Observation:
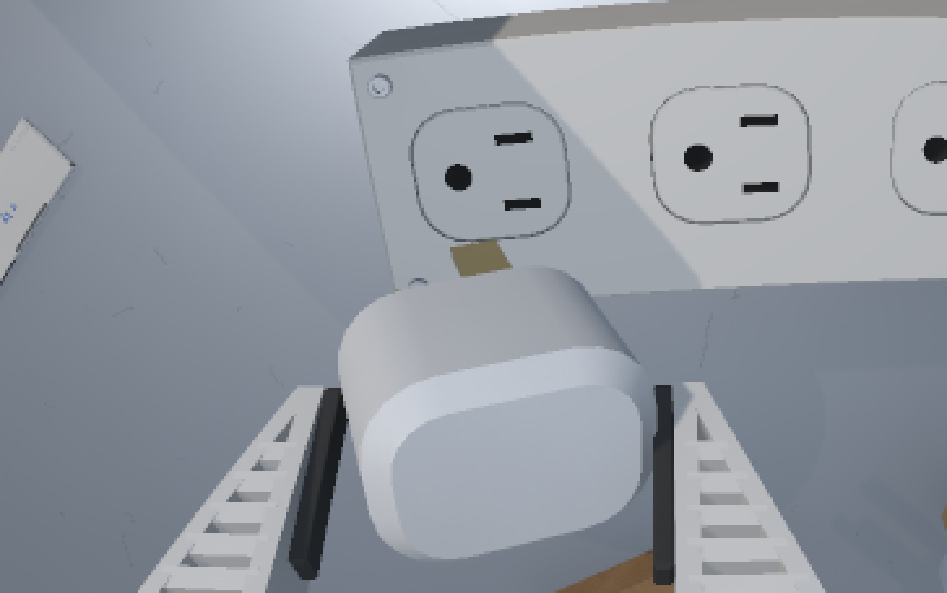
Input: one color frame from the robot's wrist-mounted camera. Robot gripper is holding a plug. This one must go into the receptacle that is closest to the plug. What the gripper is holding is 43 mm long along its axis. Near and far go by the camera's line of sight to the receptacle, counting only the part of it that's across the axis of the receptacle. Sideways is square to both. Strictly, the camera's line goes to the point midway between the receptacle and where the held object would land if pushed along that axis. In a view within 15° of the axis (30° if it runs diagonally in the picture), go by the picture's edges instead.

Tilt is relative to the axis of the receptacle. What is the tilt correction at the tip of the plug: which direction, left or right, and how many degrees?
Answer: Right, 20°
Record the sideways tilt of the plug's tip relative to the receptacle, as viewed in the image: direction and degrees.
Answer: Left, 20°
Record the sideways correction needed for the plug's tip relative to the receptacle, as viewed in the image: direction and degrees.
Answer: Right, 20°
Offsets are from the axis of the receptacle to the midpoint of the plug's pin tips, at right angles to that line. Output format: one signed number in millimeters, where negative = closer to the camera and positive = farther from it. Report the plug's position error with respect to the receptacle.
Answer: 0.9
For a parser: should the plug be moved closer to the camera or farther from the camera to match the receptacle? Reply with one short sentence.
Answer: It should be moved closer to the camera.
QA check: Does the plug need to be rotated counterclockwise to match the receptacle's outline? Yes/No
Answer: Yes
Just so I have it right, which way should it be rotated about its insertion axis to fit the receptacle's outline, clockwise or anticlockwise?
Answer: Anticlockwise
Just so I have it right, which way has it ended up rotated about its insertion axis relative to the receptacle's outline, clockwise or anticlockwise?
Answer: Clockwise
